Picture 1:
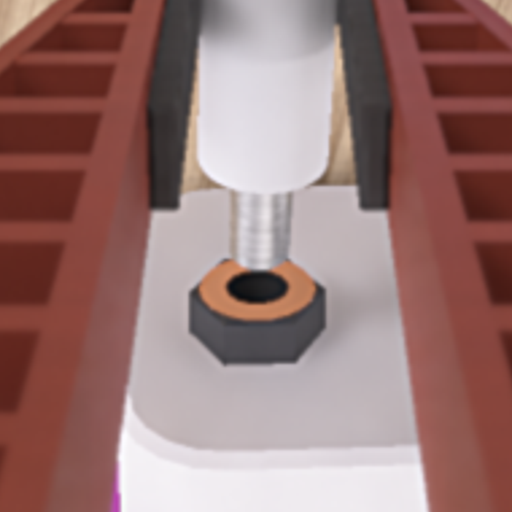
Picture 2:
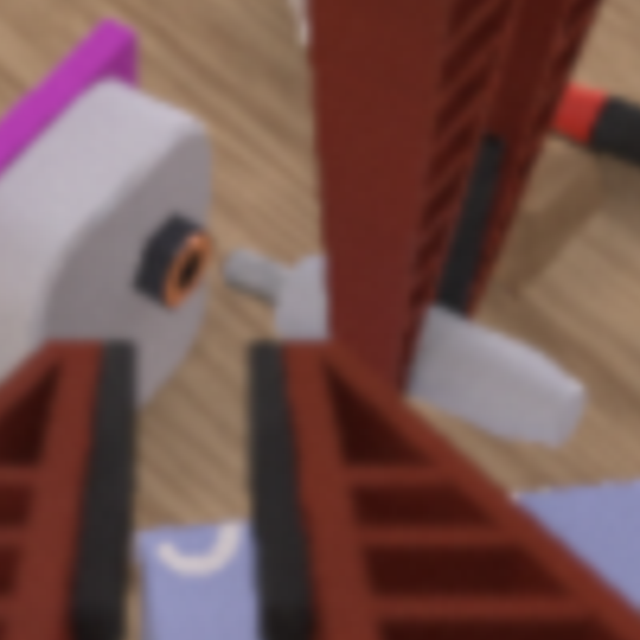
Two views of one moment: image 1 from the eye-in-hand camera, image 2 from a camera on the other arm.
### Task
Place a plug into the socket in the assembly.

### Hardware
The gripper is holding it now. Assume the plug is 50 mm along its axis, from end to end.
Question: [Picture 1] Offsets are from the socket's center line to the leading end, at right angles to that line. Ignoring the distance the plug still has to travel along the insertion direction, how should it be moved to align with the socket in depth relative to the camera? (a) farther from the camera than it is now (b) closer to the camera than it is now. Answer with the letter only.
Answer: a
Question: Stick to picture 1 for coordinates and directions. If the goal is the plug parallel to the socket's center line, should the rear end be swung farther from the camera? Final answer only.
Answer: Yes
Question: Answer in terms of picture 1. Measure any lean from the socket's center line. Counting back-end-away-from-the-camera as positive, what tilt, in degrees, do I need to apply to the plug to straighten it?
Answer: 6.1 degrees
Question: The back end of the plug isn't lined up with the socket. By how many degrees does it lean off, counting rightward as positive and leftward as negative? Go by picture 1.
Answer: +1.8°
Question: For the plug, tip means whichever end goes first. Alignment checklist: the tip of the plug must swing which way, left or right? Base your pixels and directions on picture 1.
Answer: right
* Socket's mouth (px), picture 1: [257, 287]
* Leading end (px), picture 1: [259, 257]
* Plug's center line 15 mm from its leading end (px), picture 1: [264, 117]
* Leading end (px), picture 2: [229, 264]
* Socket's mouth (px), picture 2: [188, 270]
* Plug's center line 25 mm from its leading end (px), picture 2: [392, 337]
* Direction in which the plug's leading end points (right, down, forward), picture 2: [-0.81, -0.40, 0.43]
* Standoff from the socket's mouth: 6.3 mm
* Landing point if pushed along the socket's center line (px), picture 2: [189, 244]
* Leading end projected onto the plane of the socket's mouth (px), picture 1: [259, 317]
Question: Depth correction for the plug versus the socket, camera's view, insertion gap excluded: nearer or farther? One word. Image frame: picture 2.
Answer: farther
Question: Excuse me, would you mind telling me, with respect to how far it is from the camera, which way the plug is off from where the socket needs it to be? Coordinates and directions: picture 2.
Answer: Too near the camera
